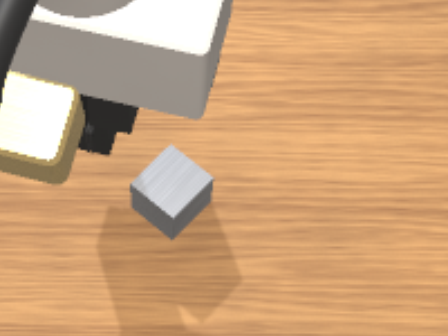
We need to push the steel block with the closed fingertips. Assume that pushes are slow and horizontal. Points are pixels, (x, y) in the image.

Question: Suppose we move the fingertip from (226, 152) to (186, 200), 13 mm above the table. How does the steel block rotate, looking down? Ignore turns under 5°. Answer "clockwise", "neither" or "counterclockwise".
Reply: clockwise
